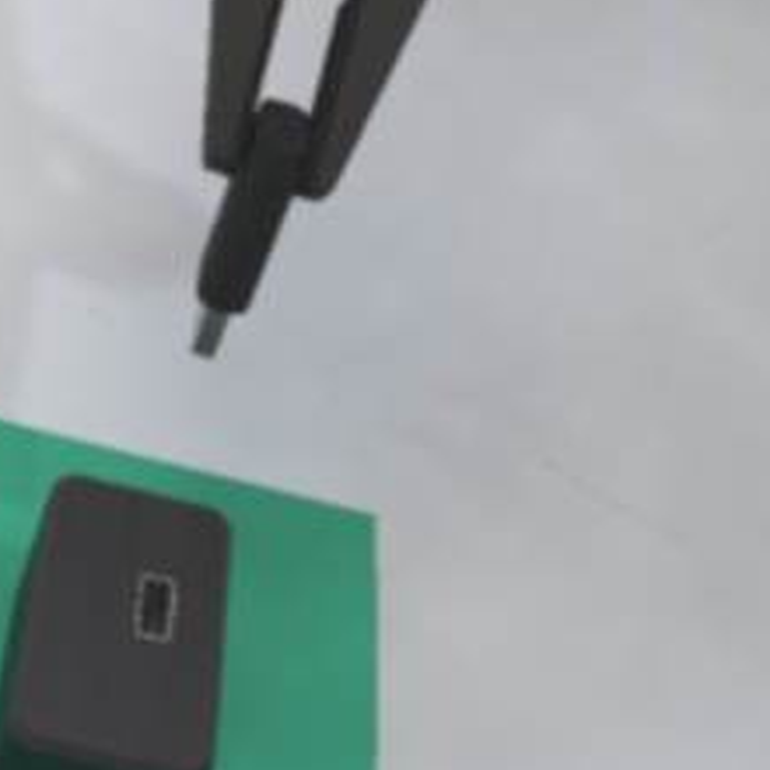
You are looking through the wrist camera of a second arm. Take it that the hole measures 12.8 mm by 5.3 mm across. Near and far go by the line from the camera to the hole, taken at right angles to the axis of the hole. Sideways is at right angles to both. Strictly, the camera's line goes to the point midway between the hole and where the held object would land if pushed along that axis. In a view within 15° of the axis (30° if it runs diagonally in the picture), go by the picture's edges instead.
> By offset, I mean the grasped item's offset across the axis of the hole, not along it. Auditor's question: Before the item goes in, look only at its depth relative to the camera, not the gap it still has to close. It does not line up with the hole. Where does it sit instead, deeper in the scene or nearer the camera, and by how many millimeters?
Deeper in the scene, 36.6 mm
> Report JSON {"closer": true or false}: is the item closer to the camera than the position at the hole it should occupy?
{"closer": false}
